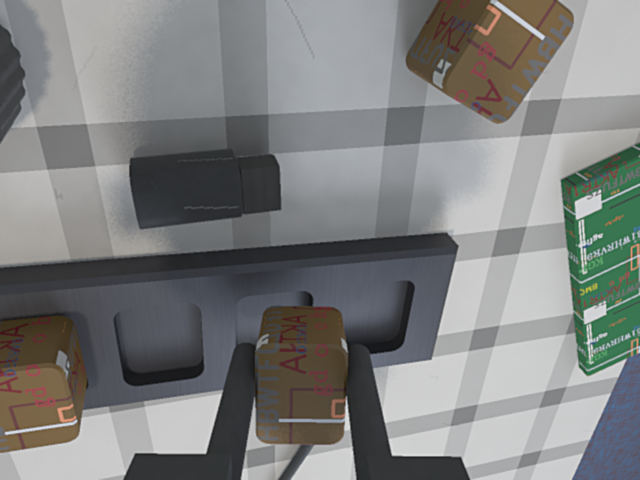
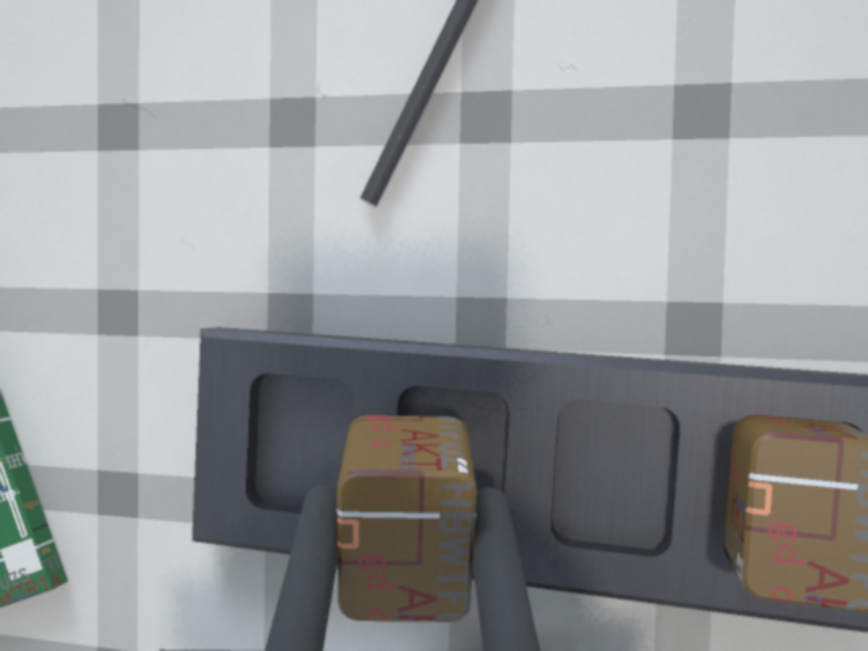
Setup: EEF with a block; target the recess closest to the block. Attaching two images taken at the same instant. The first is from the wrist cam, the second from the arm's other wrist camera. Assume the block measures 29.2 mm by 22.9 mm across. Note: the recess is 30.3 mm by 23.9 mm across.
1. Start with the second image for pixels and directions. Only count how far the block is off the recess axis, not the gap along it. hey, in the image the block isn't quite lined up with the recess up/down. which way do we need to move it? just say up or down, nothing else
up
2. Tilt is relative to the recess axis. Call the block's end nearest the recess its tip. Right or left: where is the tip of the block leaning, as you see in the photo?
left
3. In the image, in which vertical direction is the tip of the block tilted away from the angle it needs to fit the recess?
Up
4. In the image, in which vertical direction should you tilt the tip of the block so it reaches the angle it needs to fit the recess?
Down
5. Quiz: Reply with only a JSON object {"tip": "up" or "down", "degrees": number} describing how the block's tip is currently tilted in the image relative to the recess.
{"tip": "up", "degrees": 15}
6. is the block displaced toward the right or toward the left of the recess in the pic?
toward the left
